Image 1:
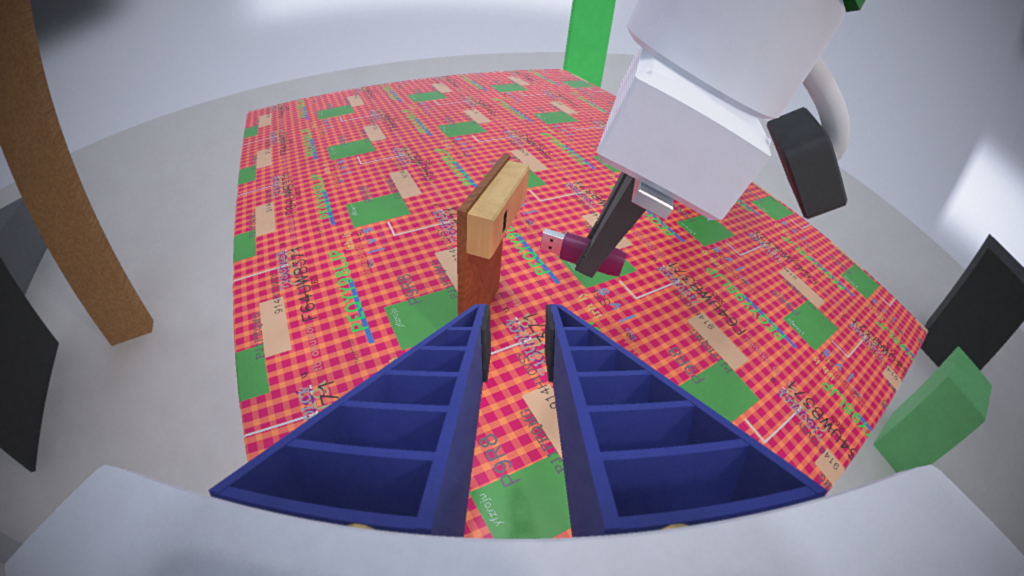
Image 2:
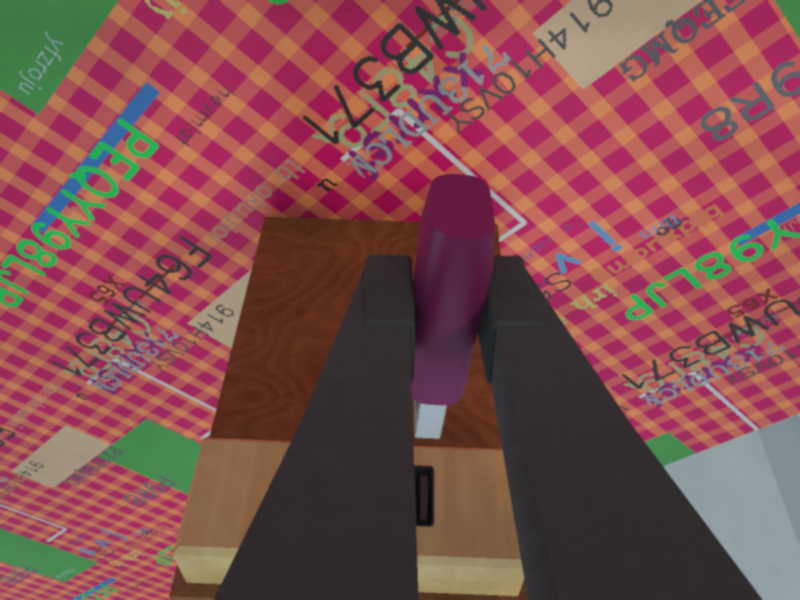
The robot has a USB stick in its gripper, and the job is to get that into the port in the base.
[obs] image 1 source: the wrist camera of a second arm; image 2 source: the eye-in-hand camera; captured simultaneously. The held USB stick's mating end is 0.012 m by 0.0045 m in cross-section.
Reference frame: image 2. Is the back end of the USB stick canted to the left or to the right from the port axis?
Right
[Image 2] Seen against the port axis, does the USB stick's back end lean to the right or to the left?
Right
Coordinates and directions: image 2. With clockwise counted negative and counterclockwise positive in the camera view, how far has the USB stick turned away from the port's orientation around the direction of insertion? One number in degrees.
+2°
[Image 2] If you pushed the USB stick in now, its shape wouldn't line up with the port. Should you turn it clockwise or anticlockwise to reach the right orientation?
Turn it clockwise.
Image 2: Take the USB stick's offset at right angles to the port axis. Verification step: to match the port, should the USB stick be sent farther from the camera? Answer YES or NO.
NO
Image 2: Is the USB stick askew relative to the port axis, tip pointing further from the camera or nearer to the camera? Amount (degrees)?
1° nearer
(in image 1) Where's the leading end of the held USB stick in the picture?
(542, 238)
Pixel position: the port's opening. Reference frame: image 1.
(504, 221)
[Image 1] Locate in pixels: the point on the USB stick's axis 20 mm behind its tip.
(576, 249)
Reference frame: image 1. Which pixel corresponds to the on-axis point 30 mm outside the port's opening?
(556, 234)
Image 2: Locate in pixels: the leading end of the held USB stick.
(426, 410)
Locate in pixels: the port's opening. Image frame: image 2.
(419, 495)
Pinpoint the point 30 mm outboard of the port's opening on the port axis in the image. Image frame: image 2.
(425, 407)
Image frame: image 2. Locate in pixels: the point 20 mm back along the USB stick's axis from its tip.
(439, 336)
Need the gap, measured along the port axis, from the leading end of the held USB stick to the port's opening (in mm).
22.5
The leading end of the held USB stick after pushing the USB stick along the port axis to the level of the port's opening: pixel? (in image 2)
(421, 474)
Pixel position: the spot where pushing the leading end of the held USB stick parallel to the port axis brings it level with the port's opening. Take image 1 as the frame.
(503, 228)
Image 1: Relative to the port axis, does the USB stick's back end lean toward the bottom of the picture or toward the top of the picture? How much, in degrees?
3° down
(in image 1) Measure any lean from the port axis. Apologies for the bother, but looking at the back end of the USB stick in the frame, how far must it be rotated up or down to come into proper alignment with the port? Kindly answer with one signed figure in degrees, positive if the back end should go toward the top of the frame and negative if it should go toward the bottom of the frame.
+3°
